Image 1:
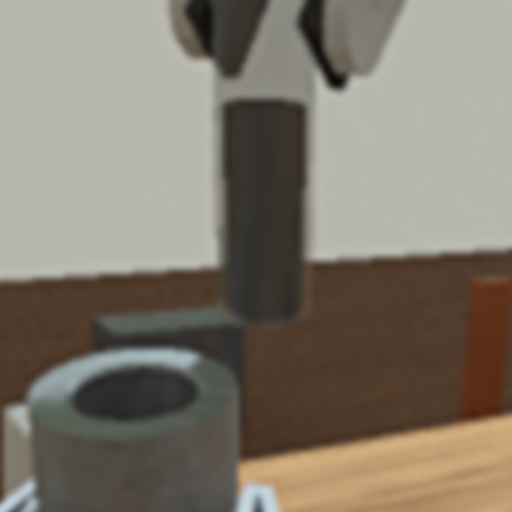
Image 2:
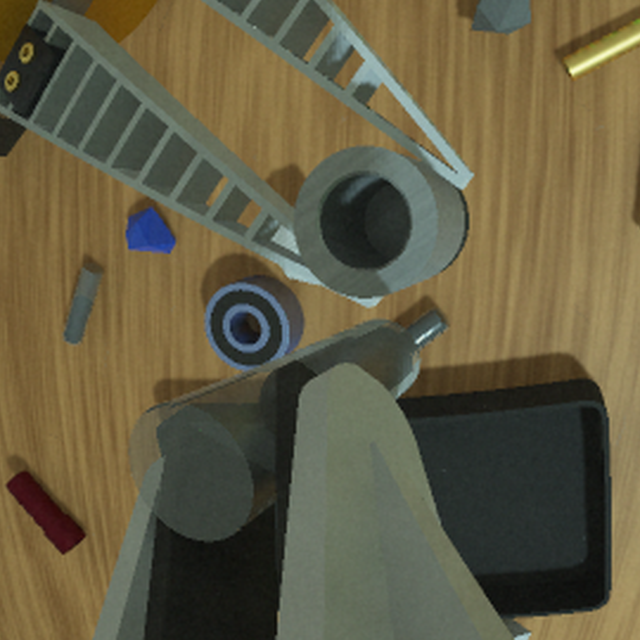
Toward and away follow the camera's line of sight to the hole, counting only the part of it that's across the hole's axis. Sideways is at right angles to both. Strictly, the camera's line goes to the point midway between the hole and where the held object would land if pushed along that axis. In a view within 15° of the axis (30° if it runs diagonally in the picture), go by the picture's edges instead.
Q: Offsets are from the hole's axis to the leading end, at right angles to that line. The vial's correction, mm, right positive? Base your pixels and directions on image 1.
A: -15.1 mm
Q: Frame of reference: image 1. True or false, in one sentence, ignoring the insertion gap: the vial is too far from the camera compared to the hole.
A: True, it is too far from the camera.
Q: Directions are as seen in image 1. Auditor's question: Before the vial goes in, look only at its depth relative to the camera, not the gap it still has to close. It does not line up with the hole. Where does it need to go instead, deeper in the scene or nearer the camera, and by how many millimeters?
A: Nearer the camera, 12.4 mm
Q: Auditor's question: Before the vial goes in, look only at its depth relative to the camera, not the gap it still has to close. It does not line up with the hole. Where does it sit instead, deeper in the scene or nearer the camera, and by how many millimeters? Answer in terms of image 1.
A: Deeper in the scene, 12.4 mm
